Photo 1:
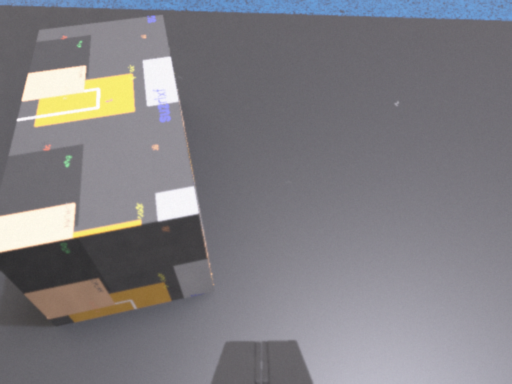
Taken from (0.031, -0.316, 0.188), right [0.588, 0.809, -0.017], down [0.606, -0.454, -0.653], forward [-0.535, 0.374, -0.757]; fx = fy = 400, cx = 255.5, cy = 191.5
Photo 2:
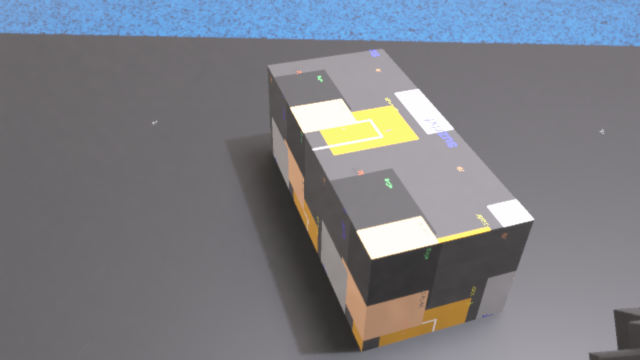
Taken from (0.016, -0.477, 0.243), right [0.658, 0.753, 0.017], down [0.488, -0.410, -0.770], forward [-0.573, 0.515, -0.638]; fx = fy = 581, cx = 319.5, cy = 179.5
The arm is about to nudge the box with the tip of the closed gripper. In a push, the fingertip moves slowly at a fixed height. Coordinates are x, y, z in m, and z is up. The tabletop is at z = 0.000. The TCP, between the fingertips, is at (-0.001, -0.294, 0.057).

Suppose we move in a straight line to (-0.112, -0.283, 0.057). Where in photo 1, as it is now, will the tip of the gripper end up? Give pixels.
(140, 158)

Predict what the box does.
It slides along with almost no turn.
